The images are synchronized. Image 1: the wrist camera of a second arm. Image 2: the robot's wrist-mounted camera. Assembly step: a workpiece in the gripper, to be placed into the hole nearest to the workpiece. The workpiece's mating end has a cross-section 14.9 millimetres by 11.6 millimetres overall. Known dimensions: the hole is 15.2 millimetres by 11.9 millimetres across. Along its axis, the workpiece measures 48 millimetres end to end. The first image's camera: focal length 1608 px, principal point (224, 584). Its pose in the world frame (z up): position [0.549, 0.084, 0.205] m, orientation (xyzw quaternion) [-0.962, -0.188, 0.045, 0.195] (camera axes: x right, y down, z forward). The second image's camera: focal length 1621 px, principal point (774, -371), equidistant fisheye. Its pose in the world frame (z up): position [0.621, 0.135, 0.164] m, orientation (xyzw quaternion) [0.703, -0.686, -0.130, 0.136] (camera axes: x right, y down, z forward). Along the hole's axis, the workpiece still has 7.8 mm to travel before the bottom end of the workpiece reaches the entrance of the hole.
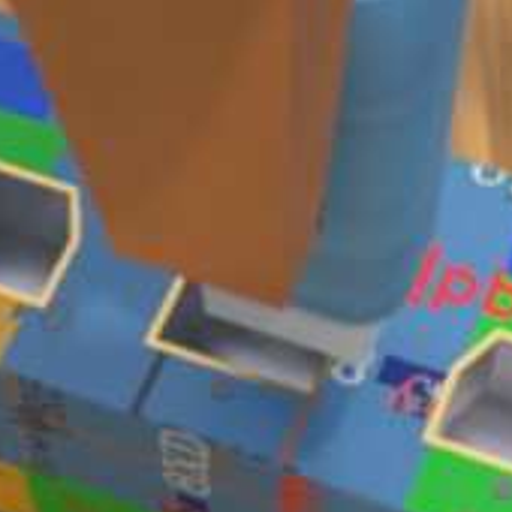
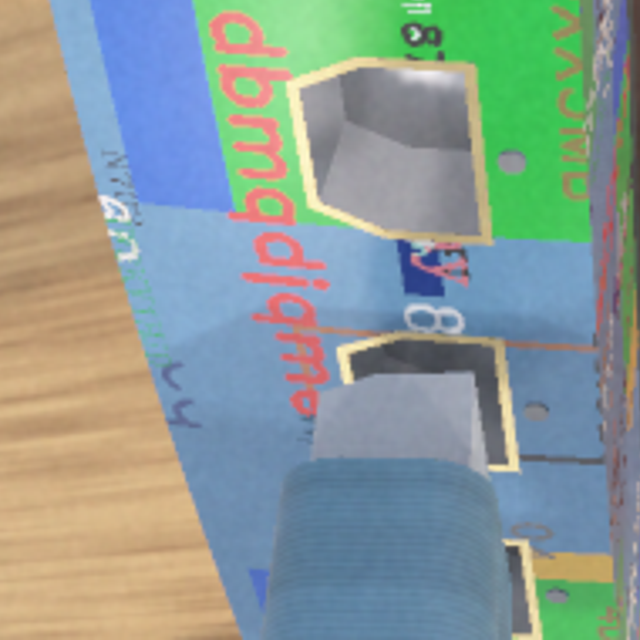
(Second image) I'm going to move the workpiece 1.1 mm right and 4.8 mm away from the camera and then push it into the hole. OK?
Not yet. Swing the workpiece's rear end 6° left, pivoting on its tip. Then make that move, and push it straight in.
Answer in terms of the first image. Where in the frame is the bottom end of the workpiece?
(309, 284)
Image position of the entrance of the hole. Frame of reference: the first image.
(256, 314)
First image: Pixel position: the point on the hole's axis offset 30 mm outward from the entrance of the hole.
(259, 96)
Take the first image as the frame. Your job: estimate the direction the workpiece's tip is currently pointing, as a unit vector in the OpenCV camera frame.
[0.05, 0.30, 0.95]
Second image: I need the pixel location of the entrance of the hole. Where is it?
(428, 402)
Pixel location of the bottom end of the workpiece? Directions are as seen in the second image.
(406, 435)
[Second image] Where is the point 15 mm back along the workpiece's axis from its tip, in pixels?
(395, 595)
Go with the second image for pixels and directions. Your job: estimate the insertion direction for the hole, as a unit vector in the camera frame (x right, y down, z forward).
[0.00, -0.37, 0.93]
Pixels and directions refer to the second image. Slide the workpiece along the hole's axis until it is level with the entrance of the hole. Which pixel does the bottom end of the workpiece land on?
(422, 362)
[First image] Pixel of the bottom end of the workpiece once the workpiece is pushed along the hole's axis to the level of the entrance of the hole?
(306, 331)
